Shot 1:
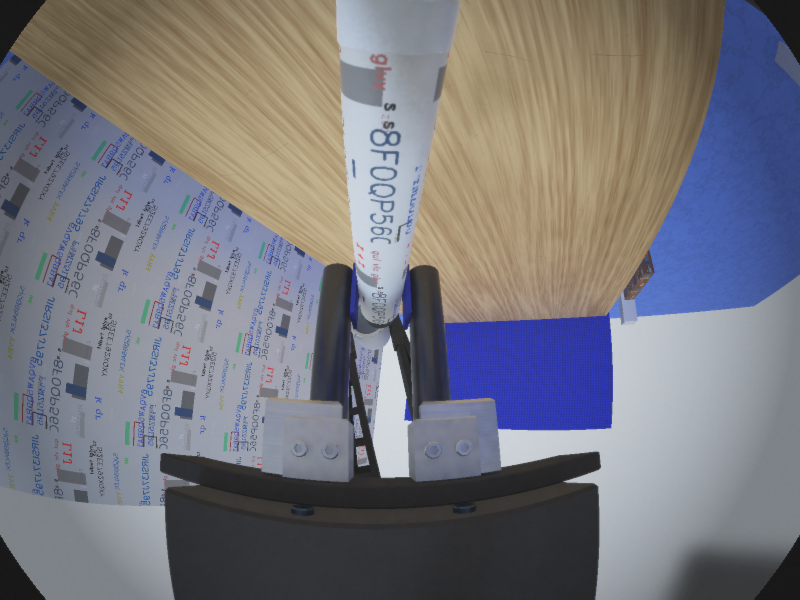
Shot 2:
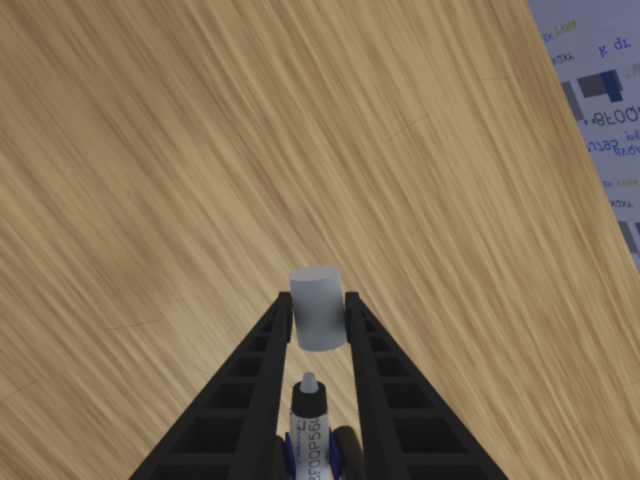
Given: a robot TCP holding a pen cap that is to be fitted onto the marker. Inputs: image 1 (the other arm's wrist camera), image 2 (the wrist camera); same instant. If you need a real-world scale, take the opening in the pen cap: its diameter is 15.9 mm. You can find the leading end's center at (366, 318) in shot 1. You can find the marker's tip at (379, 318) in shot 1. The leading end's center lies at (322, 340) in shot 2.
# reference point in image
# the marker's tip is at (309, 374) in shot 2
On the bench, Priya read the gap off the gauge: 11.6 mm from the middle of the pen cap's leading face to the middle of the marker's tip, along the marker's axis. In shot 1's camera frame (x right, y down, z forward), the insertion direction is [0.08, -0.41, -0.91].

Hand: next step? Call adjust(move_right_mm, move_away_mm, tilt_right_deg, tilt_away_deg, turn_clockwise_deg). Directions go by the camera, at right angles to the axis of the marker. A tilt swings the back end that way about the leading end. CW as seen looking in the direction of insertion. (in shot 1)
adjust(6.0, -4.6, -7, -2, 0)
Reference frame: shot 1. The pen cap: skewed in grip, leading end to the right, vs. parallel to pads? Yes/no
No
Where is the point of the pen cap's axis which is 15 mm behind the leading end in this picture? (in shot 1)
(370, 327)
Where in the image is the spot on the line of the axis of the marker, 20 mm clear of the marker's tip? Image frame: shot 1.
(379, 332)
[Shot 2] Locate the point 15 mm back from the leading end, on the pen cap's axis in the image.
(318, 305)
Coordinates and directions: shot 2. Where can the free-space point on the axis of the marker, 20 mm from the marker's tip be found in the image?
(308, 326)
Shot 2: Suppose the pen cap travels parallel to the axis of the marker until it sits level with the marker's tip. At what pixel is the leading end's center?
(322, 367)
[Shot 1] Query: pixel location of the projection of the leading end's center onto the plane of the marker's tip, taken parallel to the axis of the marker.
(366, 309)
